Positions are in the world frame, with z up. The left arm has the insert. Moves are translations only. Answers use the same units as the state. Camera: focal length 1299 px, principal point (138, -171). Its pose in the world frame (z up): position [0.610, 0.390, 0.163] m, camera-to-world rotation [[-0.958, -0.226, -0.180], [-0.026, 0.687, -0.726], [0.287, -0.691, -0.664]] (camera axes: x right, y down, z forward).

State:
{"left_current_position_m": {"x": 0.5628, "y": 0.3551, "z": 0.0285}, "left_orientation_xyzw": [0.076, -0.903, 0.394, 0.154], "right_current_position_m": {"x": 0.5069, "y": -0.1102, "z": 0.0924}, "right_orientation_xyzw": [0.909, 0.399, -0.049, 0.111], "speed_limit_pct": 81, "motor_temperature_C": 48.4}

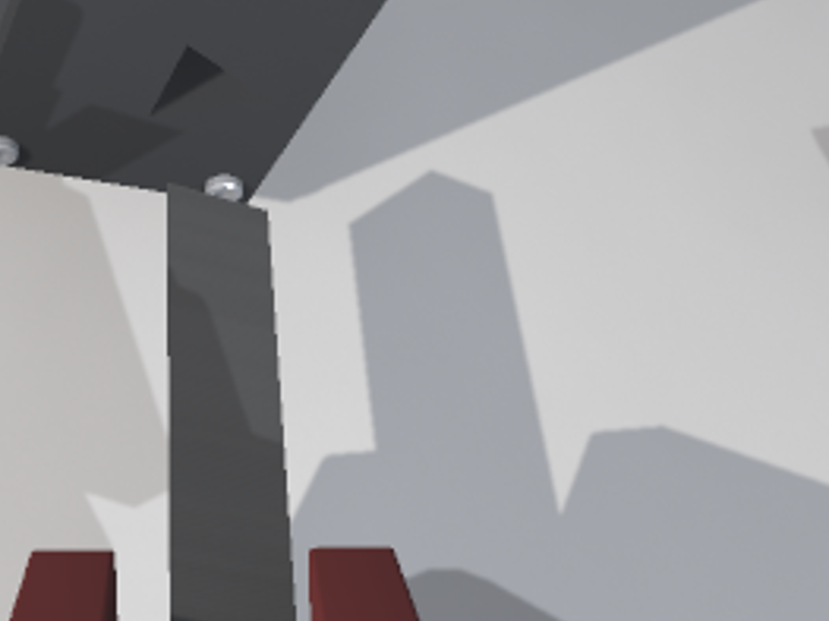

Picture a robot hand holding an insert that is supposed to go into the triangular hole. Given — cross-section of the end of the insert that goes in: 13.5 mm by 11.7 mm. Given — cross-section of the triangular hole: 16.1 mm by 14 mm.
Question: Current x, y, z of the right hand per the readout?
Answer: {"x": 0.5069, "y": -0.1102, "z": 0.0924}
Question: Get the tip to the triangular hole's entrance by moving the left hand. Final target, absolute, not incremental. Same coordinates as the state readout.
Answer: {"x": 0.5628, "y": 0.3379, "z": 0.0291}
